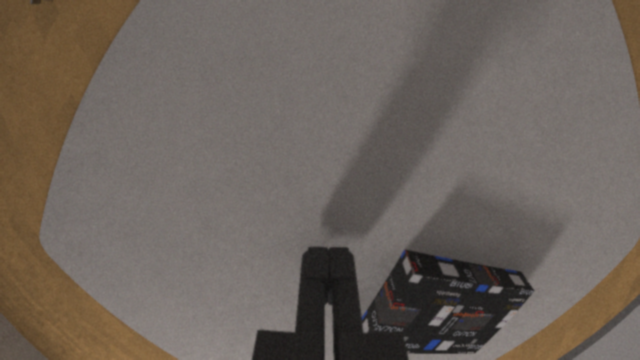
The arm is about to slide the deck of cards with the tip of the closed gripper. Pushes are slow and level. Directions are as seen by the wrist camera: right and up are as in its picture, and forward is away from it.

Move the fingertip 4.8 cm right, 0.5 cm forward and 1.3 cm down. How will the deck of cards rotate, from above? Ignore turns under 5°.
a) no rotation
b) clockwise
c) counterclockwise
b

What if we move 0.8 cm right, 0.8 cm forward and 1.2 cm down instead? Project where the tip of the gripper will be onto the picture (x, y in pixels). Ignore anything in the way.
[344, 279]

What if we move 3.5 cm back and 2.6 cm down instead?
[329, 353]
